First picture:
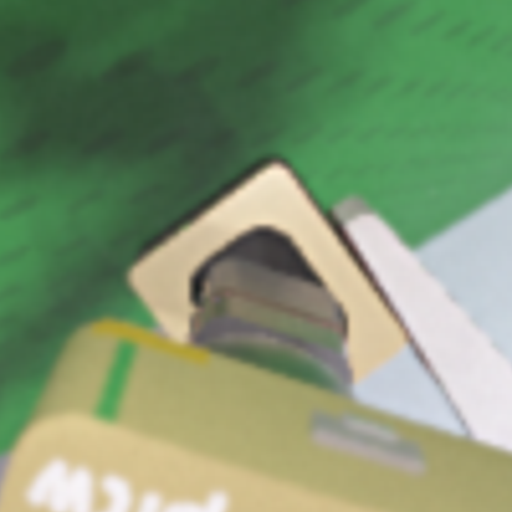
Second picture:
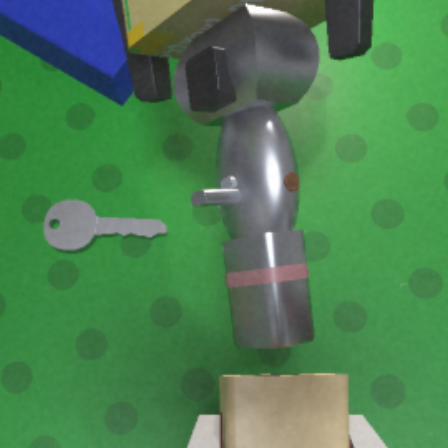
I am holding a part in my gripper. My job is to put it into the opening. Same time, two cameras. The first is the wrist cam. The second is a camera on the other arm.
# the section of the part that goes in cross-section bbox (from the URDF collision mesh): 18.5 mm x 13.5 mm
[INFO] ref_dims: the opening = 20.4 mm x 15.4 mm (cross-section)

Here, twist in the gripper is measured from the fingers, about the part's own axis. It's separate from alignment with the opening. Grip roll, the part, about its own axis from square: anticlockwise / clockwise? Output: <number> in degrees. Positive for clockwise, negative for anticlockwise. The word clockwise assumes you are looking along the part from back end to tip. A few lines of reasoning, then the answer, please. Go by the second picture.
Across its tip, its midline runs from x=254, y=348 to x=293, y=339
Square in the fingers, that would run from x=261, y=348 to x=286, y=340
So it's rolled about 19° clockwise
So: 19

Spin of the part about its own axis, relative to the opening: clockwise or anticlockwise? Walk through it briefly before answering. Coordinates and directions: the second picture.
Across its tip, its midline runs from x=254, y=348 to x=293, y=339
Matched to the opening, that would run from x=248, y=347 to x=300, y=340
So it's rolled about 34° anticlockwise
So: anticlockwise

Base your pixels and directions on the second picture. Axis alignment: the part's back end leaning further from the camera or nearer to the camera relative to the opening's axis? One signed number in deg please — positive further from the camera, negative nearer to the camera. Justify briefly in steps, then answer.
If it were straight, the part would be seen about 92° from end-on
It's seen about 84° from end-on
Its back end leans 92 - 84 = 8° nearer to the camera, so its tip points further from the camera
So: -8

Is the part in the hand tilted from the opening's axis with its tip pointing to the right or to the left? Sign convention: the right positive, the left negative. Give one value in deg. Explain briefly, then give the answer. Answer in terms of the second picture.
Tip at x=274, y=343
50 mm back along its center line: x=249, y=129
If it were straight, that would be at x=269, y=136
The difference has a component of 19.3 px to the left
At about 4.26 px/mm, that's 19.3 / 4.26 = 4.5 mm
Its back end leans asin(4.5 / 50) = 5° that way, so its tip points to the right
So: 5
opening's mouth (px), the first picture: x=269, y=309
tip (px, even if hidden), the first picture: x=264, y=316
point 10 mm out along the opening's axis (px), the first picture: x=270, y=319
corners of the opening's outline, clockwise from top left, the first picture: x=181, y=283, x=270, y=218, x=355, y=335, x=267, y=398
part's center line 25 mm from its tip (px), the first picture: x=264, y=384
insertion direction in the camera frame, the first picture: [0.08, 0.00, 1.00]
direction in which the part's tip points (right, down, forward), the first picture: [0.09, -0.17, 0.98]
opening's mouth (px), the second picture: x=277, y=374
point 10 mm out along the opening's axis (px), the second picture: x=276, y=333
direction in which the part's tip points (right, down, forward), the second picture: [0.13, 0.98, 0.14]
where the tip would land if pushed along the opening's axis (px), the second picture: x=274, y=374
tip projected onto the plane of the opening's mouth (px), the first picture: x=263, y=309
